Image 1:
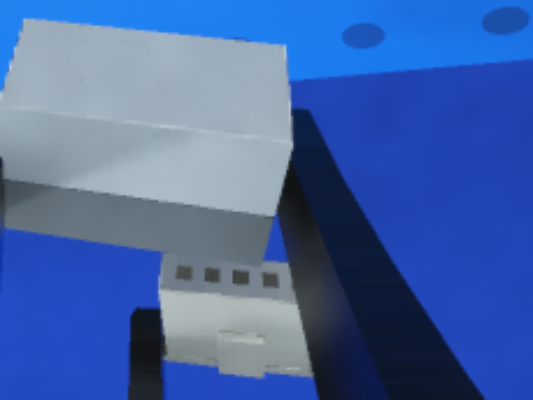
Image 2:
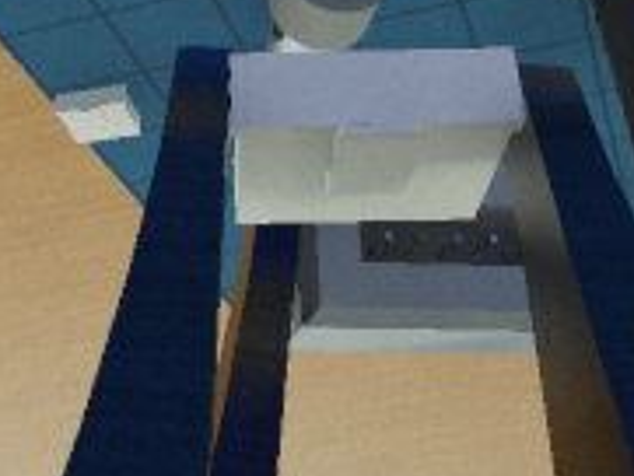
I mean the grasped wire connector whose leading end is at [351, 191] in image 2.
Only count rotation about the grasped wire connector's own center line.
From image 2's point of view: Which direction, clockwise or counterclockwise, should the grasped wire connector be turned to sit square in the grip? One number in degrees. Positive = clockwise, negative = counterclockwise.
4.8

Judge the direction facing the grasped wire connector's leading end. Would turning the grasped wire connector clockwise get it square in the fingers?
no

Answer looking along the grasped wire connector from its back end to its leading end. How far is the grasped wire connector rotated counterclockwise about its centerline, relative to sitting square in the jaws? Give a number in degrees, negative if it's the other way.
4.8

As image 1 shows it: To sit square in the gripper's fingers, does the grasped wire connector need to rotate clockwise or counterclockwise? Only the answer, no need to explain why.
counterclockwise

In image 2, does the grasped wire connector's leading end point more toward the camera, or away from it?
away
